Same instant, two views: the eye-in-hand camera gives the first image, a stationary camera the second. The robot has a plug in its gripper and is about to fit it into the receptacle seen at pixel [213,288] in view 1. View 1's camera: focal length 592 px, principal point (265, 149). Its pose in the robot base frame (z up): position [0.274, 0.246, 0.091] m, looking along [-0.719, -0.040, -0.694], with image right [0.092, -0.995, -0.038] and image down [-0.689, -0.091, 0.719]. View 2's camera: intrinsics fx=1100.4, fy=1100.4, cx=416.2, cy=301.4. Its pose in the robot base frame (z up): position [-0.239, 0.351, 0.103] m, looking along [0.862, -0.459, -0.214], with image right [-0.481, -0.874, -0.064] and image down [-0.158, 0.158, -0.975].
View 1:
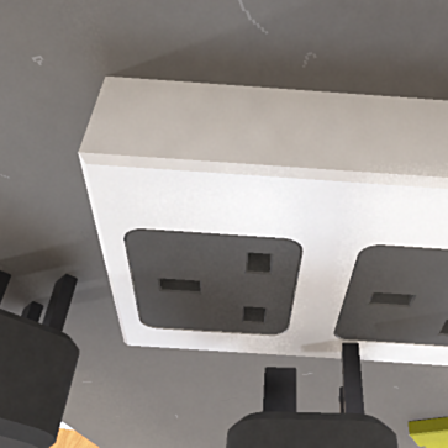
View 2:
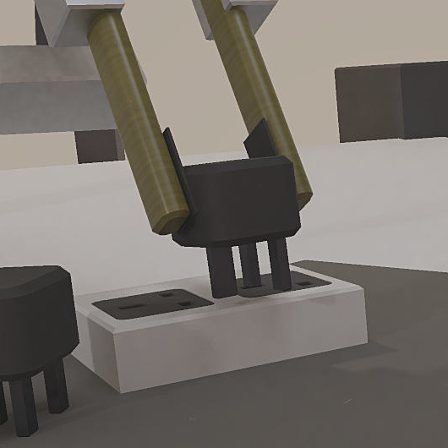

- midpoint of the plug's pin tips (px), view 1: (310, 370)
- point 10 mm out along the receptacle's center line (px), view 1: (209, 330)
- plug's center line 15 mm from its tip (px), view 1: (311, 430)
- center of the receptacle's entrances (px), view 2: (152, 303)
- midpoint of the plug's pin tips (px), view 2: (244, 293)
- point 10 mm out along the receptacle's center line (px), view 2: (149, 276)
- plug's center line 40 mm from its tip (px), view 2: (229, 180)
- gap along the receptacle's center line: 4.2 mm
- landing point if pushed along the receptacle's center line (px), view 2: (245, 304)
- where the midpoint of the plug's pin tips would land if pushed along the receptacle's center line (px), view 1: (310, 354)

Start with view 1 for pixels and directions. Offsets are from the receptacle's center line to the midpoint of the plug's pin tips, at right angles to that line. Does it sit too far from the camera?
Yes.

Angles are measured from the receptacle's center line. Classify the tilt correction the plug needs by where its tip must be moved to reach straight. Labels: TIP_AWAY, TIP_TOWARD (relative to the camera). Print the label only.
TIP_TOWARD

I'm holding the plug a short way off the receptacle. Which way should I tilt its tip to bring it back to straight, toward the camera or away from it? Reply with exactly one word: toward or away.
toward

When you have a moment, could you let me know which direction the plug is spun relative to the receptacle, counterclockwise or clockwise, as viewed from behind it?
Counterclockwise
